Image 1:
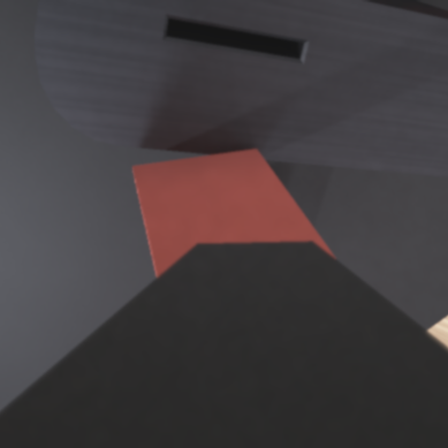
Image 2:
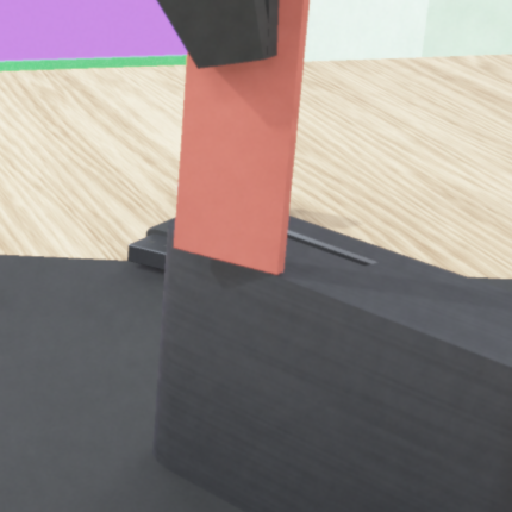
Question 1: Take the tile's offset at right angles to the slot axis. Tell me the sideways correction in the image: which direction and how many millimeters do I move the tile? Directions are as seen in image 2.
Right, 16.2 mm
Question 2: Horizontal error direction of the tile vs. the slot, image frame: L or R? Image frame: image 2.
L
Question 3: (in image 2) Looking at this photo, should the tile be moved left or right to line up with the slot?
It should be moved right.
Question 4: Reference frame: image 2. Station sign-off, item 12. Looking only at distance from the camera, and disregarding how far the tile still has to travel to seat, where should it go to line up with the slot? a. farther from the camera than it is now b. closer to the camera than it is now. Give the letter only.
a
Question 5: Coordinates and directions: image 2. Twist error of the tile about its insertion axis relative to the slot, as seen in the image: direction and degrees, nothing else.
counterclockwise 14°
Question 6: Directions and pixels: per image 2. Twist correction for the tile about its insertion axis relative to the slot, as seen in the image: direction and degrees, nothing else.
clockwise 14°
